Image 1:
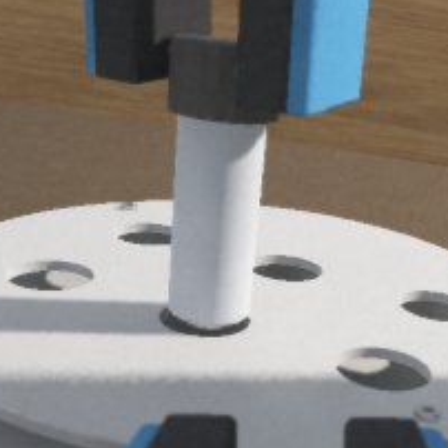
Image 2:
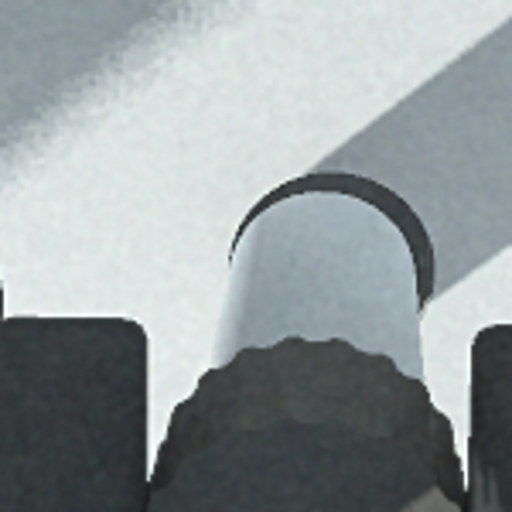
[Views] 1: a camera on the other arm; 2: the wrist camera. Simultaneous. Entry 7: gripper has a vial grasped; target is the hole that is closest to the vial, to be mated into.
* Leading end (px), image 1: (208, 312)
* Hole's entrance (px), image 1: (204, 318)
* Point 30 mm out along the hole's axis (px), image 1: (212, 188)
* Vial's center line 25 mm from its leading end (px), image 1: (216, 204)
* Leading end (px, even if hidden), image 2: (322, 277)
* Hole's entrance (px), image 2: (331, 272)
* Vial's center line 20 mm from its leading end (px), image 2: (317, 355)
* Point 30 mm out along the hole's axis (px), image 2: (325, 386)
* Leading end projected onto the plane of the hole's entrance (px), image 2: (323, 271)
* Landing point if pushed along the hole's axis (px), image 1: (208, 319)
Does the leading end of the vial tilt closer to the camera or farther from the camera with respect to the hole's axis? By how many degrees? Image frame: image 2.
1° closer
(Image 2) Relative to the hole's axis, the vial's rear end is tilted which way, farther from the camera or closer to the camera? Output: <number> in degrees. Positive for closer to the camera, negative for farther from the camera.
-1
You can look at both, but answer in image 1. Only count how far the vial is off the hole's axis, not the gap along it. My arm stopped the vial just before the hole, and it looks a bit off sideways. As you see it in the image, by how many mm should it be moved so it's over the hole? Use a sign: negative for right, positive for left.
+0.7 mm
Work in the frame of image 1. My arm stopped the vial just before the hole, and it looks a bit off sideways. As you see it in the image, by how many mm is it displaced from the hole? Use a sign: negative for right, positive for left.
-0.7 mm
